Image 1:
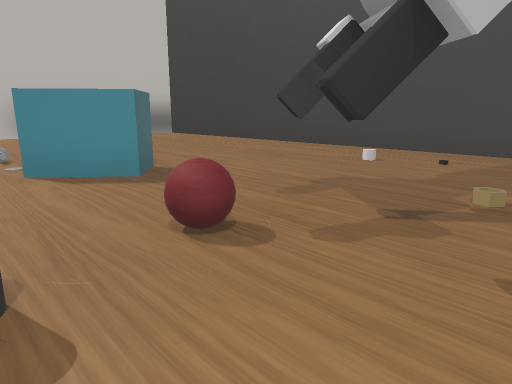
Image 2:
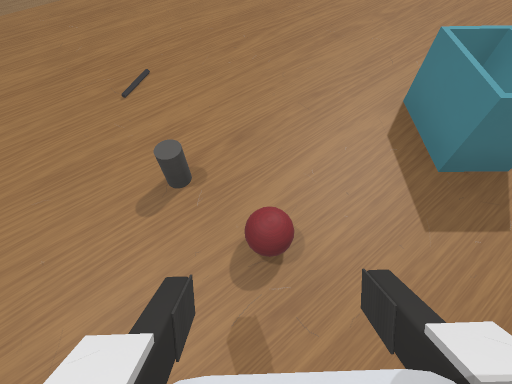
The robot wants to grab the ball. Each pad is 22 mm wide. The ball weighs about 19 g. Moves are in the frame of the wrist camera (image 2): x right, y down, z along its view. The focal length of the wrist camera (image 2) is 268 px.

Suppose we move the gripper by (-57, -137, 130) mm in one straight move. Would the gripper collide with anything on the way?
Yes.

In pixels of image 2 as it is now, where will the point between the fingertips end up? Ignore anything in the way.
(210, 107)

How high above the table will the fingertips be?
39 mm

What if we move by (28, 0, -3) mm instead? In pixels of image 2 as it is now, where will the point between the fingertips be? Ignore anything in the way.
(332, 293)

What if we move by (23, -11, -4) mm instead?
(323, 272)

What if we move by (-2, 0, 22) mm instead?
(270, 277)

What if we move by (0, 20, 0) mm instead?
(277, 330)

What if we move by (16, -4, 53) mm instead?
(293, 258)

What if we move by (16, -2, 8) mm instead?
(305, 281)
